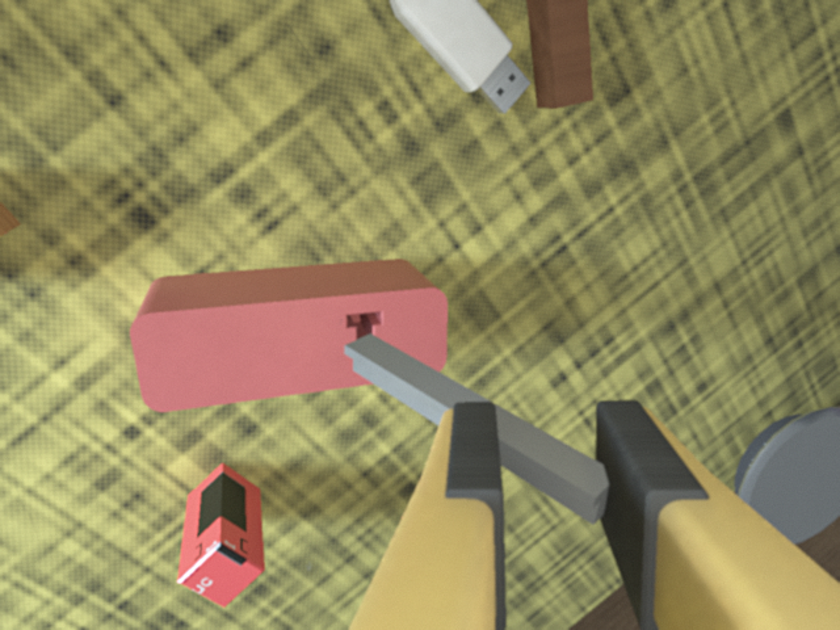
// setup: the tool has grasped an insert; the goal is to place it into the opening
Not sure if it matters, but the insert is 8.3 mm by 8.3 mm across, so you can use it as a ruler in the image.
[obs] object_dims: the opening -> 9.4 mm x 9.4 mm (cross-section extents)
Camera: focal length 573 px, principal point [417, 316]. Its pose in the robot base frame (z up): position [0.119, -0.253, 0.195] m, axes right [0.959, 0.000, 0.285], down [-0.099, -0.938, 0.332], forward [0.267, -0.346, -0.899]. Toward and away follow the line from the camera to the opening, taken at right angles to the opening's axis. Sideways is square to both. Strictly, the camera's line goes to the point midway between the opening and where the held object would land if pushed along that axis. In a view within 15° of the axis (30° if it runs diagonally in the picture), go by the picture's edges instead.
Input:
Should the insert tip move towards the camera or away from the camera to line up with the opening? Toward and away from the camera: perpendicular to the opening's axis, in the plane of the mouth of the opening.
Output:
Away
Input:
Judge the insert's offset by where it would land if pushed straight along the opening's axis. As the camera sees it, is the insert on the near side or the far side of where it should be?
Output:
the near side
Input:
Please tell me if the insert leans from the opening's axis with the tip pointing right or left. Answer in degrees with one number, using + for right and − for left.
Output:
-23
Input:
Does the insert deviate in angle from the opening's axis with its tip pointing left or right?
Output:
Left
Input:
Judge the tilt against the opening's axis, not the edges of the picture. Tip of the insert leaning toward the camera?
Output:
Yes
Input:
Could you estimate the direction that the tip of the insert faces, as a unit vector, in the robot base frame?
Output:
[-0.49, 0.13, -0.86]
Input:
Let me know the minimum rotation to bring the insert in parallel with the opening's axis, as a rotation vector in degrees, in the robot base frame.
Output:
[-8, -29, 0]
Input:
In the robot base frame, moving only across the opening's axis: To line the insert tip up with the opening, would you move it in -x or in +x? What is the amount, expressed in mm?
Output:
+x, 5 mm
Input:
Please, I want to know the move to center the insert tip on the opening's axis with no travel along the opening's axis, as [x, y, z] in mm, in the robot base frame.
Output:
[4.8, -0.2, 0.0]
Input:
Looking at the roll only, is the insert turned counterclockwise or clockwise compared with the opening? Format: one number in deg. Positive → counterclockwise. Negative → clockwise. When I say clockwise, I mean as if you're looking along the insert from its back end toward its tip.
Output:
2
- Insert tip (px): [358, 353]
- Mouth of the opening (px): [365, 330]
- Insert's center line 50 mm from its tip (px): [528, 458]
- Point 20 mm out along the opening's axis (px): [382, 360]
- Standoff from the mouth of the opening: 15 mm
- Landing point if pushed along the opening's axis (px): [347, 331]
